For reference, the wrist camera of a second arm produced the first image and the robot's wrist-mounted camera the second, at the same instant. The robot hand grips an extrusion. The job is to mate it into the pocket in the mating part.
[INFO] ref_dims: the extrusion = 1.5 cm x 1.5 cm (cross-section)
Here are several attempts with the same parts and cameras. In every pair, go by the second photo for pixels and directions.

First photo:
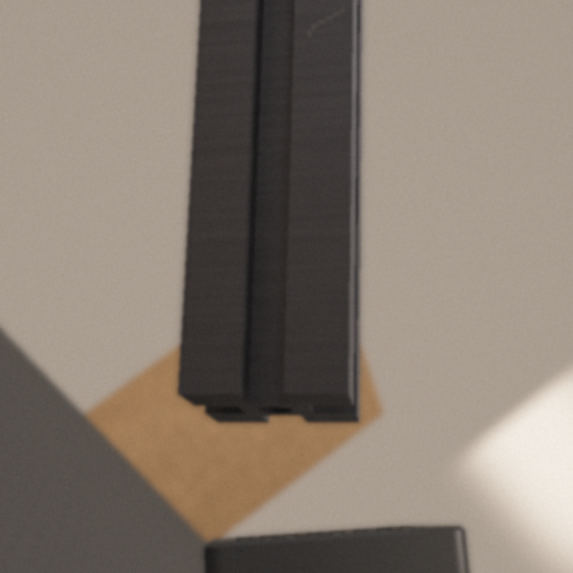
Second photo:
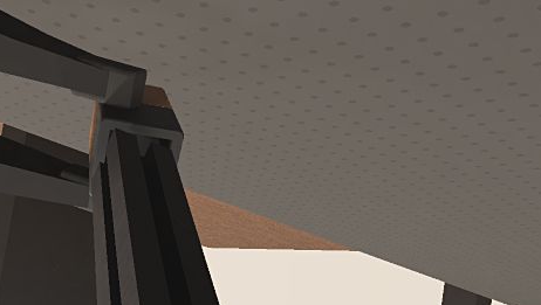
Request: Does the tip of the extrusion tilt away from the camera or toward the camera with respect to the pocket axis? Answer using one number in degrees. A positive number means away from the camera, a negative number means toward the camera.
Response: -6.0
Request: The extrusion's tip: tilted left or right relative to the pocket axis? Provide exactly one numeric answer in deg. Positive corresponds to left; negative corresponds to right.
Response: 0.0
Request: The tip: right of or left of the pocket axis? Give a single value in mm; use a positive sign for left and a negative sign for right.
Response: 1.2
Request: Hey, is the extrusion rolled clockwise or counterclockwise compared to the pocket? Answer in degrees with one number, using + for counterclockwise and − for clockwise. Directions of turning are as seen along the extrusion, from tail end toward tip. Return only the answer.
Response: -13.2
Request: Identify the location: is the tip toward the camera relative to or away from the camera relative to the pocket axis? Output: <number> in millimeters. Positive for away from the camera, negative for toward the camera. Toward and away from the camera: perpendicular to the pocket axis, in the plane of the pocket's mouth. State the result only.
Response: -4.5
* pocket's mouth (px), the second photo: (135, 165)

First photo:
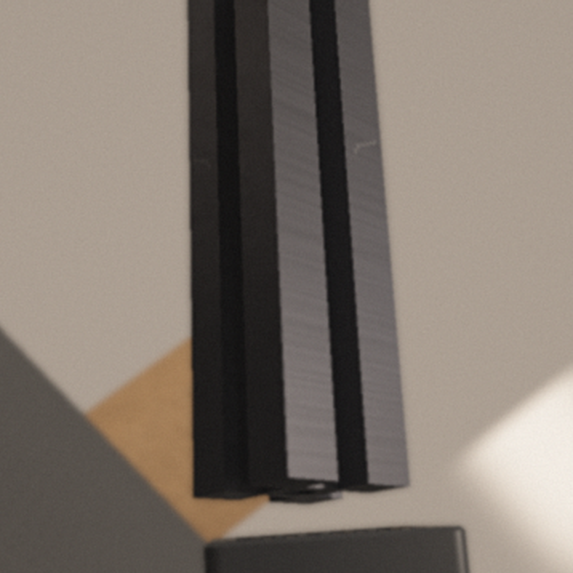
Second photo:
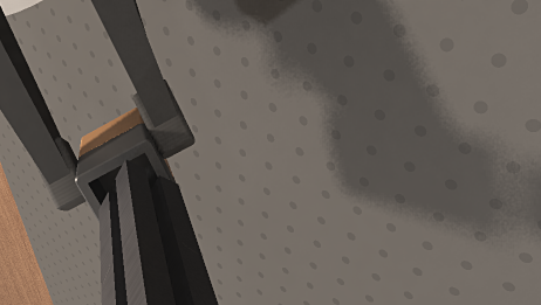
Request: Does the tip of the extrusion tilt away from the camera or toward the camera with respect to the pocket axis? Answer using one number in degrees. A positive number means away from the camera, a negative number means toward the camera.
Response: -5.7
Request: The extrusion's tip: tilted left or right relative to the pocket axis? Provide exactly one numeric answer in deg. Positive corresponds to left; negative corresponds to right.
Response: 0.0
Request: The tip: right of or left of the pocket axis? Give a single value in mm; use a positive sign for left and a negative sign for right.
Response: -1.7
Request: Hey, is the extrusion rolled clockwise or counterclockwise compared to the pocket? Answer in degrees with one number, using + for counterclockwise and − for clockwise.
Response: 34.8
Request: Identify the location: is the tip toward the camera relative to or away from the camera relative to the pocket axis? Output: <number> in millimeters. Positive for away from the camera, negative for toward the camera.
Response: -0.6
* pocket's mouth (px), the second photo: (131, 195)

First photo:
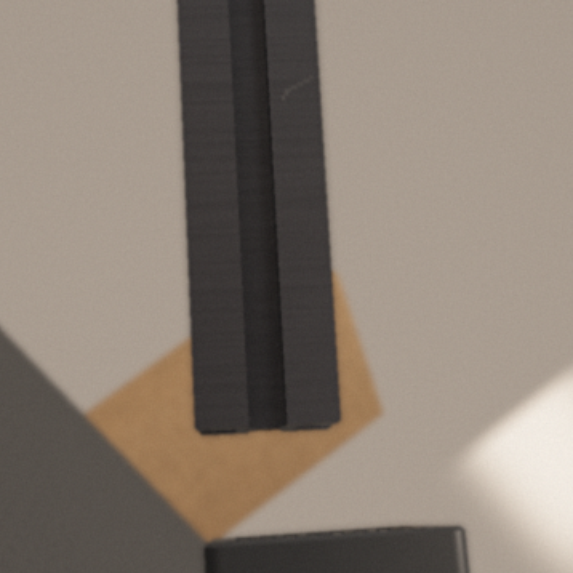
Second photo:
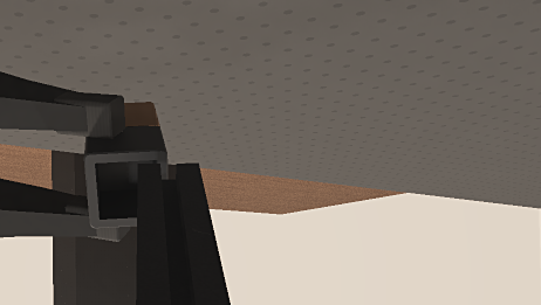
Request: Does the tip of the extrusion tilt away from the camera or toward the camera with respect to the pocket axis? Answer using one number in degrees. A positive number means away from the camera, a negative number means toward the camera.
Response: -0.2
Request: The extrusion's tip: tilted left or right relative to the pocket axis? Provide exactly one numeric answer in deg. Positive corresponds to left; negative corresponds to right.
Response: -3.2
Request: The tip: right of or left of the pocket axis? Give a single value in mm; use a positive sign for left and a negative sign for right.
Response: -10.4
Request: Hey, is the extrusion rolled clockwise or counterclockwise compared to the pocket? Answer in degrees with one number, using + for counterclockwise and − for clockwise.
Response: -1.7
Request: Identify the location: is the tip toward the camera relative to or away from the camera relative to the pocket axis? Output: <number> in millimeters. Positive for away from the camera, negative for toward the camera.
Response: -2.9
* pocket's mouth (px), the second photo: (127, 190)

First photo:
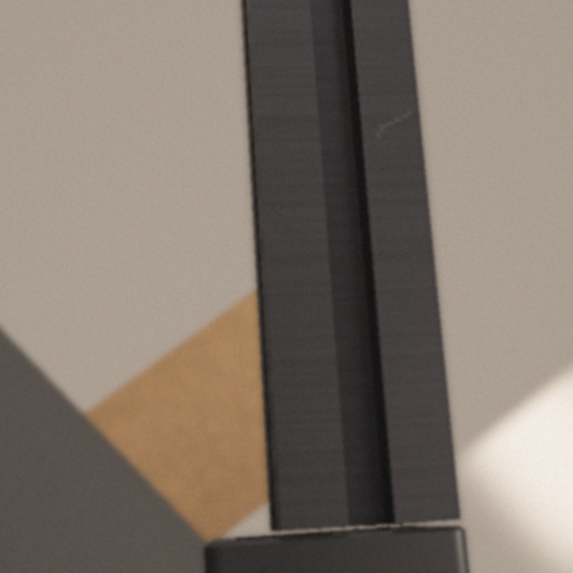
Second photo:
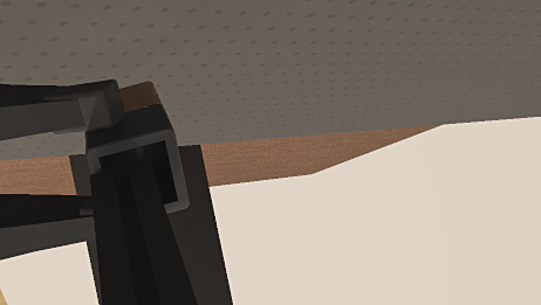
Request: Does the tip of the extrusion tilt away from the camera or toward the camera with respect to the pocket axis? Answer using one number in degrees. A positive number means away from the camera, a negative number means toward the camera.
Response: -0.5
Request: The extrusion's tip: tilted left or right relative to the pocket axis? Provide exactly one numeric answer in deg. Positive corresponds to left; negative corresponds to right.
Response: 1.0
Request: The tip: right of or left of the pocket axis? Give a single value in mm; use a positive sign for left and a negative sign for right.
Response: 3.9
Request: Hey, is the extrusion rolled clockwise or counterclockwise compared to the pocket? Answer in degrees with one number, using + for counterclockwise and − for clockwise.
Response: 0.5
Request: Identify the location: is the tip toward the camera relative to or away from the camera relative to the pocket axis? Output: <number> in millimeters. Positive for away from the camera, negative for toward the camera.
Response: 3.0
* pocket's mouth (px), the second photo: (139, 179)
